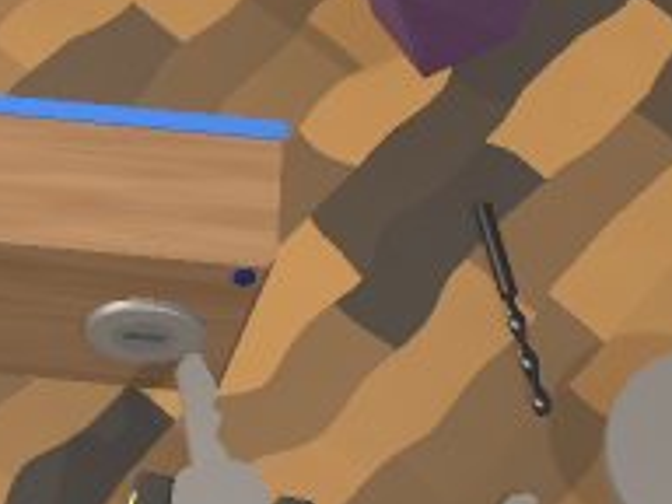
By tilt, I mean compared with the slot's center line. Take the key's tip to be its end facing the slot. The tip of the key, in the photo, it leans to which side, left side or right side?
left
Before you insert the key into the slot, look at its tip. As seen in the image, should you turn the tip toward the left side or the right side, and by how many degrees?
The right side, 12 degrees
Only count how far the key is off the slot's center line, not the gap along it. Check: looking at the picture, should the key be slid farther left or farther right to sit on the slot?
Farther left
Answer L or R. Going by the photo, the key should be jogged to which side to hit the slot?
L
